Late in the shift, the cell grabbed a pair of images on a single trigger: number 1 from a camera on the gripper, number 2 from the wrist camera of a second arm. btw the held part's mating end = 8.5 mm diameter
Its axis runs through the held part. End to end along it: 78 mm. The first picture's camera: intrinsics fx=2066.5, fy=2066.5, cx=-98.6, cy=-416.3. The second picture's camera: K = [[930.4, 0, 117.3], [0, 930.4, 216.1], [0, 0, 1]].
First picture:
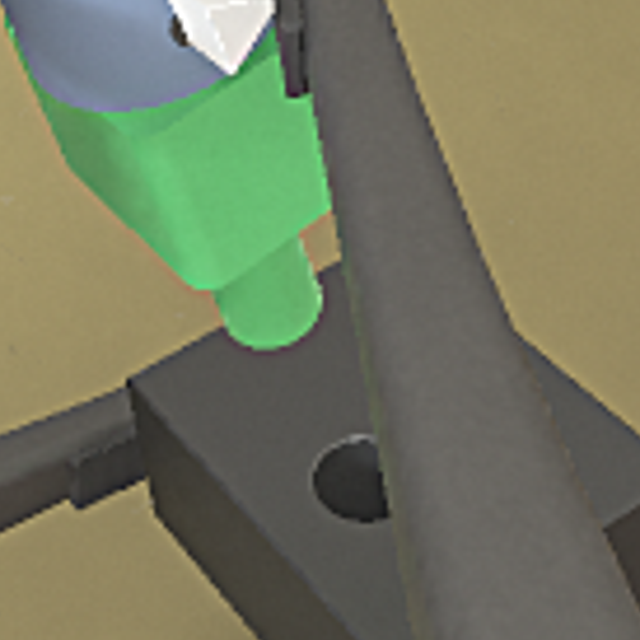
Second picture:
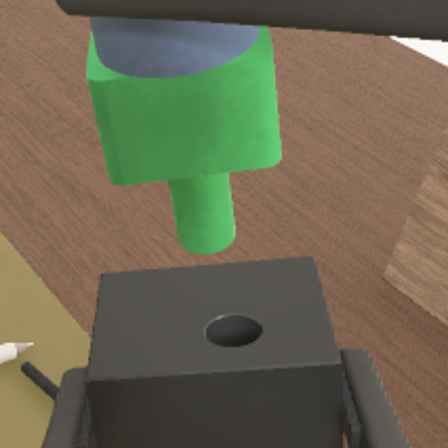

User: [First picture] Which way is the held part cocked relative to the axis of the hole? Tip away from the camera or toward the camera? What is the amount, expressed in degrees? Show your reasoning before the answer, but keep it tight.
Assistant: If it were straight, the held part would be seen about 47° from end-on
It's seen about 45° from end-on
Its tail end leans 47 - 45 = 2° toward the camera, so its tip points away from the camera
Answer: Away, 2 deg
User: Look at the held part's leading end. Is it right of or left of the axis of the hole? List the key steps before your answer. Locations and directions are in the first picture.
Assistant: Tip at (273, 309), hole at (364, 478)
Gap along the axis ≈ 19.9 mm
Pushed straight in, it lands at (303, 483)
Its miss has a component of 61.0 px left
Scale that way ≈ 11.52 px/mm
Offset = 61.0 / 11.52 = 5.3 mm
Answer: Left
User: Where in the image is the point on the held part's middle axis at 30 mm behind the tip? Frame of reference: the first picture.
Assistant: (162, 40)
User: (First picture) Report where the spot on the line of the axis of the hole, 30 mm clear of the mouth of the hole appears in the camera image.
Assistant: (321, 208)
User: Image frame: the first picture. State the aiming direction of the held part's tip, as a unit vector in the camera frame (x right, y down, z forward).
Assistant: [0.36, 0.84, 0.40]
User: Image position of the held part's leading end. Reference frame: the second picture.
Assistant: (206, 236)
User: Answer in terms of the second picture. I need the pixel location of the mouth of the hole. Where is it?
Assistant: (233, 329)
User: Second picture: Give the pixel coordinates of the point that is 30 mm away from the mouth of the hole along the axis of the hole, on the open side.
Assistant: (218, 159)
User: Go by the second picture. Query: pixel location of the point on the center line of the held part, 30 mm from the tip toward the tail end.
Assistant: (179, 54)
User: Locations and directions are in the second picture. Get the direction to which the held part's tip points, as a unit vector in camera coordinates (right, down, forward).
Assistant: [0.17, 0.79, 0.59]
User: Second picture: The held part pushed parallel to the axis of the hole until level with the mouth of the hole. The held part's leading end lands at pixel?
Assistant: (217, 347)
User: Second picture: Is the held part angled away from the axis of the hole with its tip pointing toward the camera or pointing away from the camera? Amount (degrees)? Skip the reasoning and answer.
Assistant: Away, 10 deg
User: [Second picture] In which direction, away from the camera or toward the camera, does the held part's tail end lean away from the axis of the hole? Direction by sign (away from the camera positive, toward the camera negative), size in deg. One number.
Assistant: -10
